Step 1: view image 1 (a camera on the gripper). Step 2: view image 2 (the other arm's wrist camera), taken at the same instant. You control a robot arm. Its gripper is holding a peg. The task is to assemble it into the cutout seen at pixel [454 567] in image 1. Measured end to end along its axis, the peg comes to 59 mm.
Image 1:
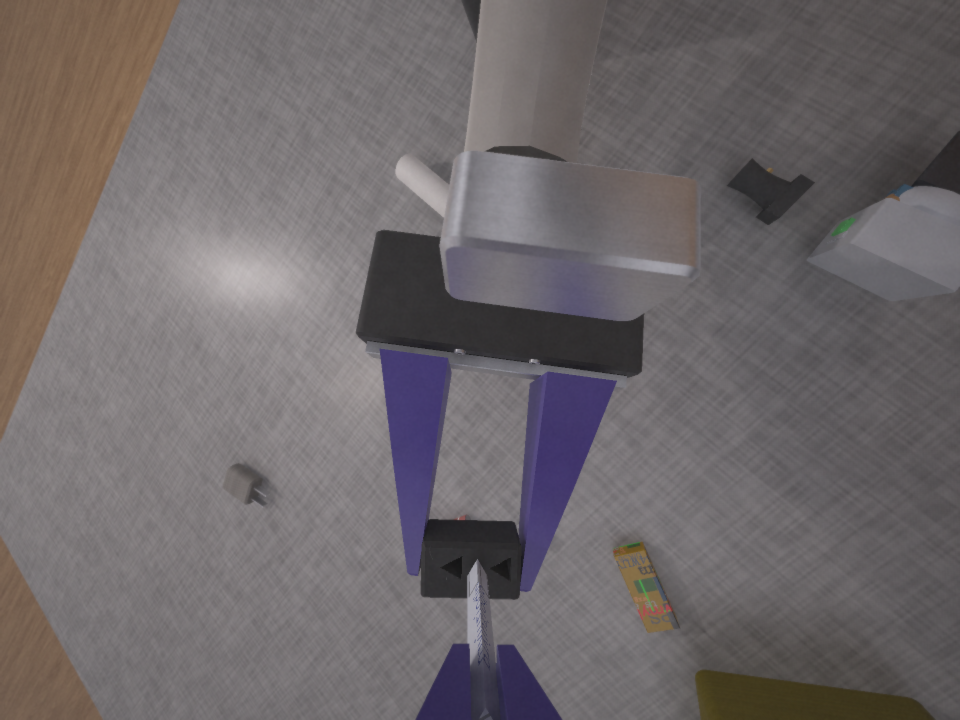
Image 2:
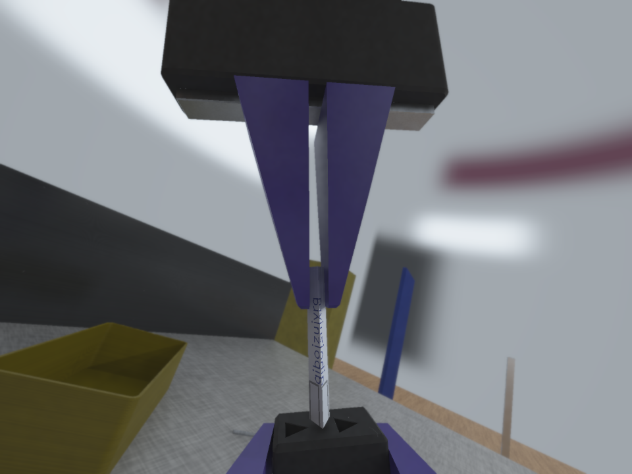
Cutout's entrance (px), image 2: (343, 424)
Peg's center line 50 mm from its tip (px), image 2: (316, 287)
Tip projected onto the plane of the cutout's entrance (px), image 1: (477, 567)
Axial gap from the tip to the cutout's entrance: 2 mm
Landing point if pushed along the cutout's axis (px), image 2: (320, 426)

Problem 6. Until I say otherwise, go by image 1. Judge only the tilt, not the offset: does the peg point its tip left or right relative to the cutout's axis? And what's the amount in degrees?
0°
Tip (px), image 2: (320, 421)
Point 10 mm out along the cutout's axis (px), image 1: (453, 585)
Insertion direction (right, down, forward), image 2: [0.03, 0.97, -0.24]
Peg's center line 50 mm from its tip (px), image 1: (483, 690)
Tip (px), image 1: (477, 570)

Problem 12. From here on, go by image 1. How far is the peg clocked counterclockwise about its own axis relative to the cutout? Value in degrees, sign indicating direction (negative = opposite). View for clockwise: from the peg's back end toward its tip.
+32

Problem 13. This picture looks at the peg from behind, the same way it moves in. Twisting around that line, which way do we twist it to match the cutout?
Clockwise.
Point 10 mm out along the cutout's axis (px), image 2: (342, 394)

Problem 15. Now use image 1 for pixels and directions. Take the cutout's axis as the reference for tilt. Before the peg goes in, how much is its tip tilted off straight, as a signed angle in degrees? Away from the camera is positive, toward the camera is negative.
+3°

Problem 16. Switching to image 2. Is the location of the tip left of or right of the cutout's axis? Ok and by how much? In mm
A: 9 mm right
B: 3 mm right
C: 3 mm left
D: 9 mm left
D

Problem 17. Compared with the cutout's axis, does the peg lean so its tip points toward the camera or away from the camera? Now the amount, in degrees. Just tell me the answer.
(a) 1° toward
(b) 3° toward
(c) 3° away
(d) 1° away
c
